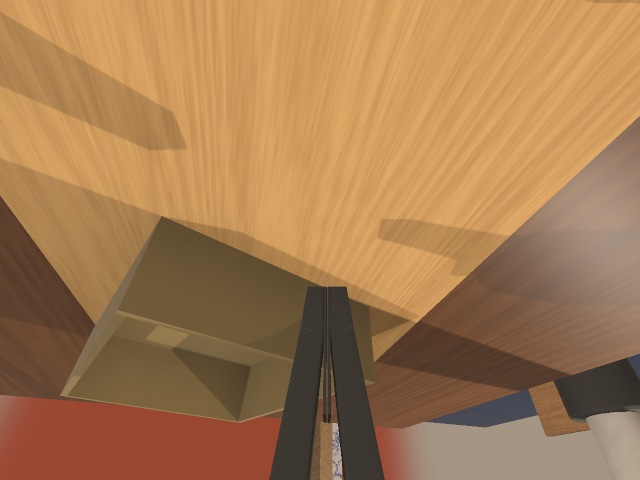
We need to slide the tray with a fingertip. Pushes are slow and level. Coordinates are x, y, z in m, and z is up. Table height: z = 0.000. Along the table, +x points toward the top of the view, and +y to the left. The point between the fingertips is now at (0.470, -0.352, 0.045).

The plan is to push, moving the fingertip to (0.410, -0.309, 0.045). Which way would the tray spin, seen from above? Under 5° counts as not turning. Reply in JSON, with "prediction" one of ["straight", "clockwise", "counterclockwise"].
{"prediction": "straight"}
